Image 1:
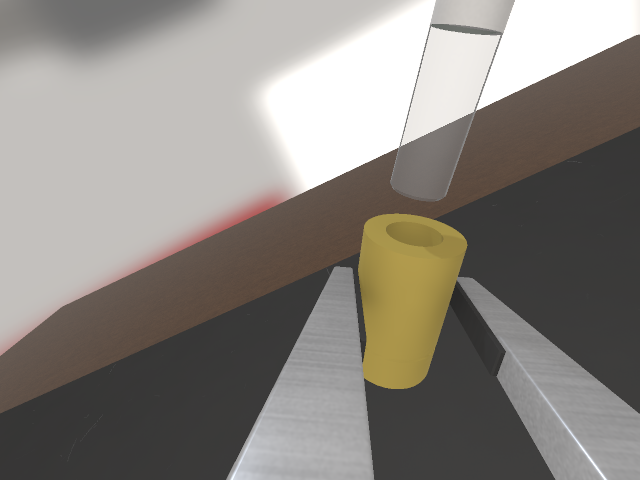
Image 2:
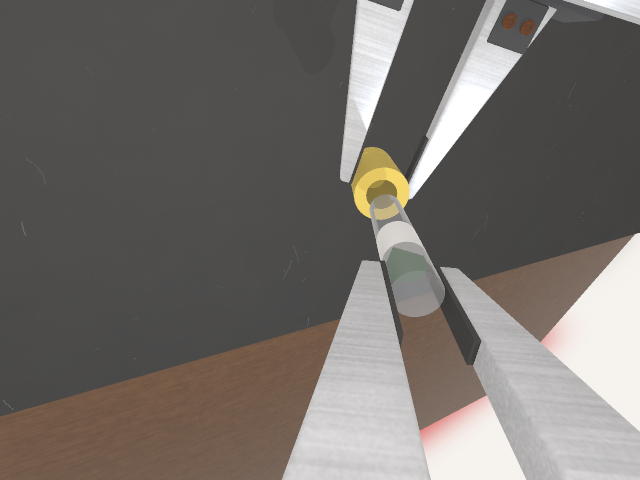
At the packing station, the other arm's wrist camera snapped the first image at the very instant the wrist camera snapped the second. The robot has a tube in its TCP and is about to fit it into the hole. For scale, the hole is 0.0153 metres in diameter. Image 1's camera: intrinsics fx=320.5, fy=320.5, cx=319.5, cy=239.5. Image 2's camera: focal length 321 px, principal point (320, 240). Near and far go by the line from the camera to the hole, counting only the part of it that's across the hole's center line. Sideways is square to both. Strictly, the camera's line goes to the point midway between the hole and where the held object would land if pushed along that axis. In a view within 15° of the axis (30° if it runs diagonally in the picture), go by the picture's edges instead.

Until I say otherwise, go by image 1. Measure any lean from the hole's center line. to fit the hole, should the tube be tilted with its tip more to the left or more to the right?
right
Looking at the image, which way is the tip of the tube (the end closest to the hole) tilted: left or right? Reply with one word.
left
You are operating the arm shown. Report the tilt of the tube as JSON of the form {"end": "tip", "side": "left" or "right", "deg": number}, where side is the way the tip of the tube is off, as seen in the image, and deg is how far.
{"end": "tip", "side": "left", "deg": 4.5}
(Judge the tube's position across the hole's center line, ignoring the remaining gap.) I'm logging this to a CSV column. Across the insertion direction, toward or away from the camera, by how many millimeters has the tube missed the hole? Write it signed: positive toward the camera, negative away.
-2.4
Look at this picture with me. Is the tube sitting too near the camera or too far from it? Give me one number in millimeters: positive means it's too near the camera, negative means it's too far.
-2.4 mm
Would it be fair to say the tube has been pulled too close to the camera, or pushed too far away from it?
pushed
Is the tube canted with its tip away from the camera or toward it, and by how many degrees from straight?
Tip away from the camera, 2.0°
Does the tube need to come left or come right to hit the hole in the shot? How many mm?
Right, 1.6 mm
